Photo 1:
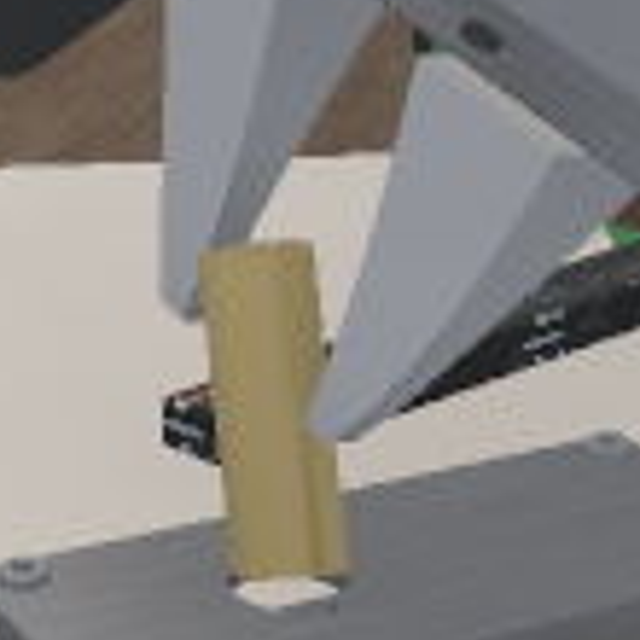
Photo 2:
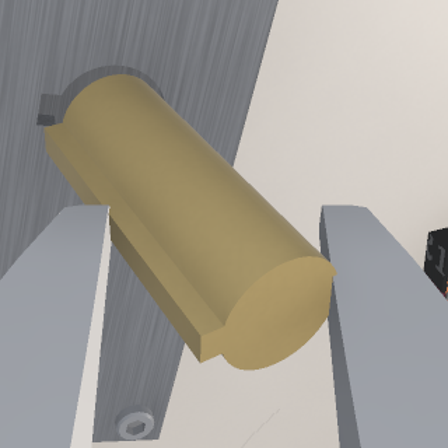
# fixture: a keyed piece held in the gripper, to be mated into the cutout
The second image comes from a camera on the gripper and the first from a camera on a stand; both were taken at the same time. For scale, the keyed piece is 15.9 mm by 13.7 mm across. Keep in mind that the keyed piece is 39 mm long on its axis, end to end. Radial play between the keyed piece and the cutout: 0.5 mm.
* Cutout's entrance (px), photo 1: (288, 580)
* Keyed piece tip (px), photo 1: (288, 566)
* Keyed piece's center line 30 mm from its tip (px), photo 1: (261, 323)
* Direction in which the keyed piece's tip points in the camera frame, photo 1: [0.11, 0.99, 0.11]
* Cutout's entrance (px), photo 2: (111, 115)
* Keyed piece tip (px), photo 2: (110, 121)
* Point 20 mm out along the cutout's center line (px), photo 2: (136, 197)
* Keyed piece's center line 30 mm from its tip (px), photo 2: (232, 258)
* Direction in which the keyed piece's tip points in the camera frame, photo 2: [-0.51, -0.47, 0.72]
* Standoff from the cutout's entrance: 2 mm
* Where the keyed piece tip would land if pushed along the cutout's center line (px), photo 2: (108, 113)
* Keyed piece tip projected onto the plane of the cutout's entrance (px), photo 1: (287, 582)

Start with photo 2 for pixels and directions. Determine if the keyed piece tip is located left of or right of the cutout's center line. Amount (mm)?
0 mm

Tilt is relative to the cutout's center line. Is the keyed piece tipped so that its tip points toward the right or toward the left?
Its tip points toward the left.

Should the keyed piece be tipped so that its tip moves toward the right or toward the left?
Its tip should move toward the right.

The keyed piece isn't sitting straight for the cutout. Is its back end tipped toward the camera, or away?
Away

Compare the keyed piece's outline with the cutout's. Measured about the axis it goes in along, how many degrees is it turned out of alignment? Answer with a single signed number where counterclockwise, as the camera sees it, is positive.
+13 degrees

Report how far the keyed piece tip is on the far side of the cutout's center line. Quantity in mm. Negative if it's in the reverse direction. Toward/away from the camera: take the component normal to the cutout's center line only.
0

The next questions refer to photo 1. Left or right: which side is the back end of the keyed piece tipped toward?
Left
